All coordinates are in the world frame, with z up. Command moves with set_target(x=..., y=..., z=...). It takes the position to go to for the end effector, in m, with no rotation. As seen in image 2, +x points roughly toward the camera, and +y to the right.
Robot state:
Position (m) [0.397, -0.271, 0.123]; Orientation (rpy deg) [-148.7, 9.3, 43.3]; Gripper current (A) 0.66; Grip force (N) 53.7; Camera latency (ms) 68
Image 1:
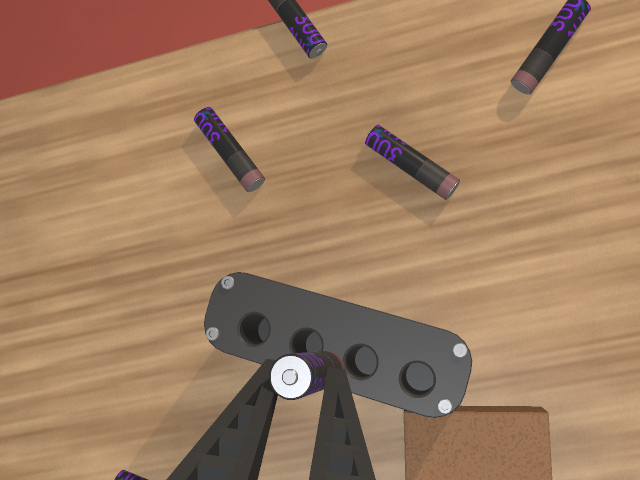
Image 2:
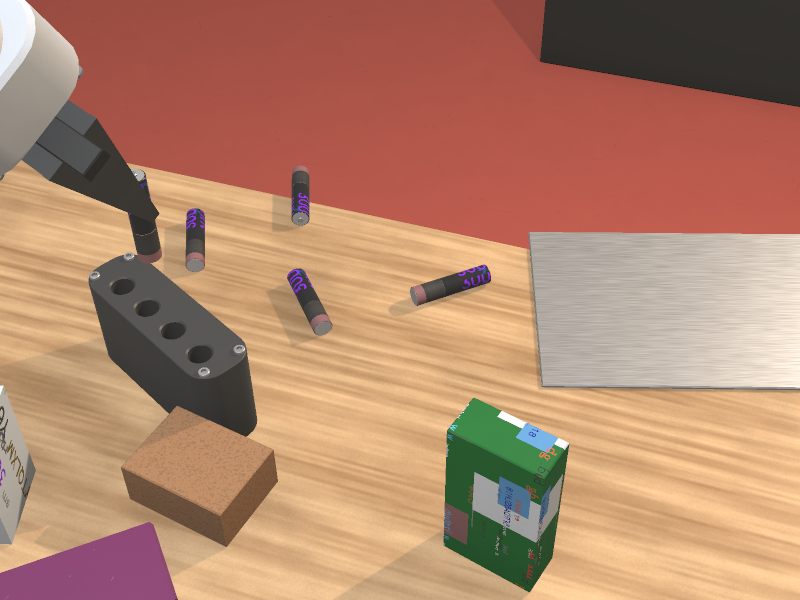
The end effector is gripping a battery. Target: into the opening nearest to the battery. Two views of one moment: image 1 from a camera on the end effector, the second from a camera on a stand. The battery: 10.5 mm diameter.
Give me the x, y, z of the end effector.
[0.397, -0.271, 0.123]
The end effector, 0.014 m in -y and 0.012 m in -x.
set_target(x=0.385, y=-0.285, z=0.123)
